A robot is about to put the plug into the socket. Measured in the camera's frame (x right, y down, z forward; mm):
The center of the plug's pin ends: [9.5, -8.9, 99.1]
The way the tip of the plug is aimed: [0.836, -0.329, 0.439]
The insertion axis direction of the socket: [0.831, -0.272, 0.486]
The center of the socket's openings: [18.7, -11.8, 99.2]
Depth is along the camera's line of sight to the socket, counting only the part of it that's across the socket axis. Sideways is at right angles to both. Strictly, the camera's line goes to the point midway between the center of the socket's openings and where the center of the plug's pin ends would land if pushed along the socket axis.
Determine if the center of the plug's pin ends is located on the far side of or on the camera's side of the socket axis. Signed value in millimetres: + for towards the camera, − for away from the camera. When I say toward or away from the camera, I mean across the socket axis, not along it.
-4.6
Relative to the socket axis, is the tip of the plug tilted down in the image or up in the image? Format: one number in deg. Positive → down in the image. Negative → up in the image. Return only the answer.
-3
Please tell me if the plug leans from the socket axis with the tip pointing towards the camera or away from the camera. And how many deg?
Towards, 3 deg
